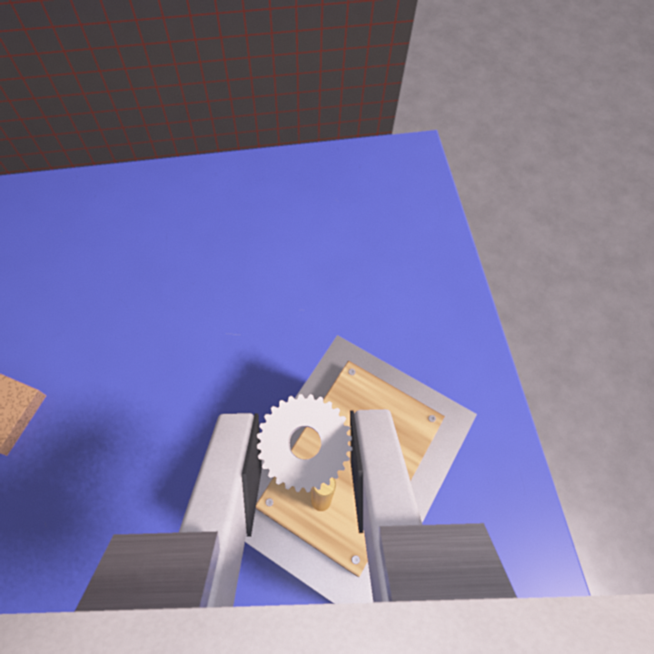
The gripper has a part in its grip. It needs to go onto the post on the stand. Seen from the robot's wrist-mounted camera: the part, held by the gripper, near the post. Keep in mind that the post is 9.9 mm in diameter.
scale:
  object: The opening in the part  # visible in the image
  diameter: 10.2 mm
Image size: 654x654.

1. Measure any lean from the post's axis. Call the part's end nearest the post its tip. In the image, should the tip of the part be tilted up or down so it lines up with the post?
down

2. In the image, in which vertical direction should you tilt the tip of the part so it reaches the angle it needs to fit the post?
Down

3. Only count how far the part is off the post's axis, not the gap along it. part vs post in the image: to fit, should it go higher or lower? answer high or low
low

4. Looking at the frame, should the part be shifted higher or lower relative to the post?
Lower
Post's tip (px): (324, 484)
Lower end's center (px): (305, 443)
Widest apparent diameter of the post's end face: 21 px
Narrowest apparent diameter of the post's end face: 20 px
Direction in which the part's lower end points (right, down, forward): [0.01, 0.24, 0.97]
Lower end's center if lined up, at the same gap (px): (329, 456)
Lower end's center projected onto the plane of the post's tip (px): (305, 473)
